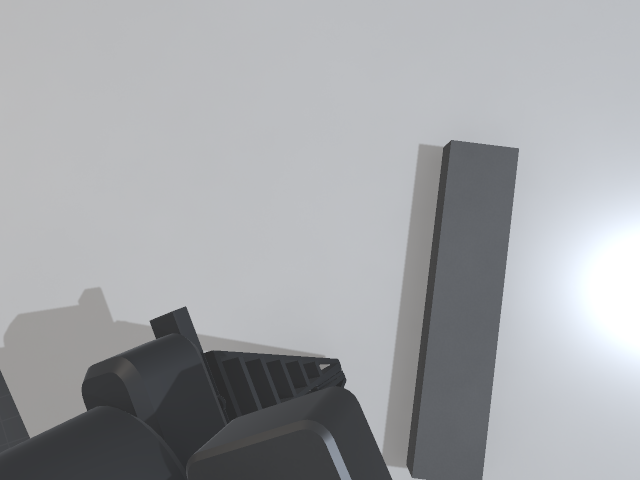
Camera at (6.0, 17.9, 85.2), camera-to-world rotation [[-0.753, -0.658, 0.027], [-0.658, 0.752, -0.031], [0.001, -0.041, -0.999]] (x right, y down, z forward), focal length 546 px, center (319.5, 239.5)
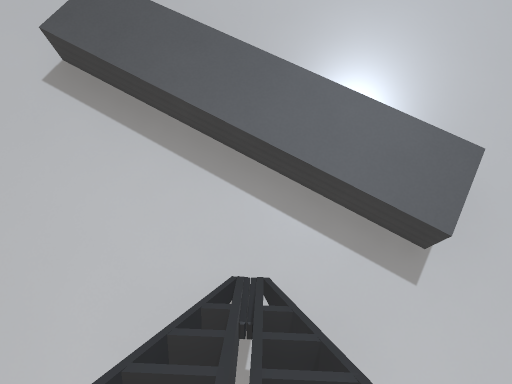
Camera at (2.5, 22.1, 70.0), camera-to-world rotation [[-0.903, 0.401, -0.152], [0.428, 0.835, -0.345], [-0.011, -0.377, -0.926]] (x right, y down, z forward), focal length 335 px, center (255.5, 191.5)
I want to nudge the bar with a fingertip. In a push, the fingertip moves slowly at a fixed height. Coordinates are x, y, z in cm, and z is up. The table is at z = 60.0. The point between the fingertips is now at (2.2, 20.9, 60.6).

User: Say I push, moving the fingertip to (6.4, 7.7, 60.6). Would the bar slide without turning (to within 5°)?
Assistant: Yes

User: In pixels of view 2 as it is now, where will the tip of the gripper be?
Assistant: (11, 15)

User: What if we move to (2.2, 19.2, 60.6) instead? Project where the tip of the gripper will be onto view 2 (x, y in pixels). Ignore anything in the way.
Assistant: (223, 228)

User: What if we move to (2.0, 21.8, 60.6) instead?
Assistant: (270, 309)

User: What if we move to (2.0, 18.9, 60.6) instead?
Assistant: (228, 217)
